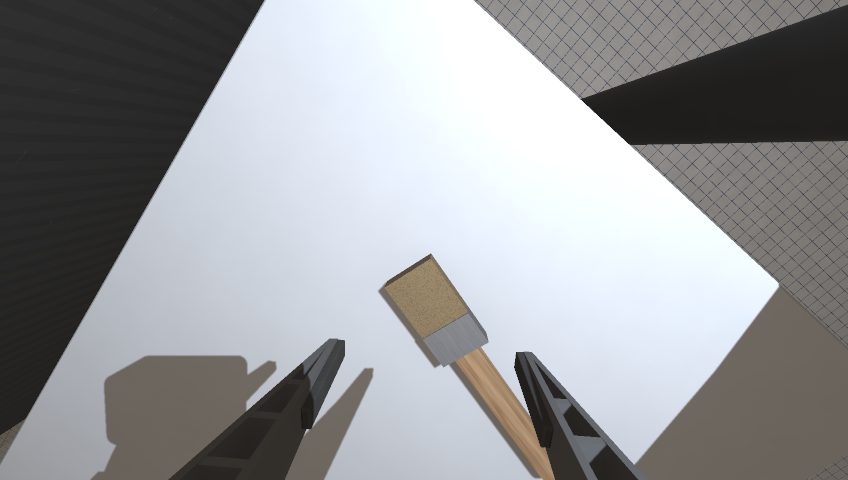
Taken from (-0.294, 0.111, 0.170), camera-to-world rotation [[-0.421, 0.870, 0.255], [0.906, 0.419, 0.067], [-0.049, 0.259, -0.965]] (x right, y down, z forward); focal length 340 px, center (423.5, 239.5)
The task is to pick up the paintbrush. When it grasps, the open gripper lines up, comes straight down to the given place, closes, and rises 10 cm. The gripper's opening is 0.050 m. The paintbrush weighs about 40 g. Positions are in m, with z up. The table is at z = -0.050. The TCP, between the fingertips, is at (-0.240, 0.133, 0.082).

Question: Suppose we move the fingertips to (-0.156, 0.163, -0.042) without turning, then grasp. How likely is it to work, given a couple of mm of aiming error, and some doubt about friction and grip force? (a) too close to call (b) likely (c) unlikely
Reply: c
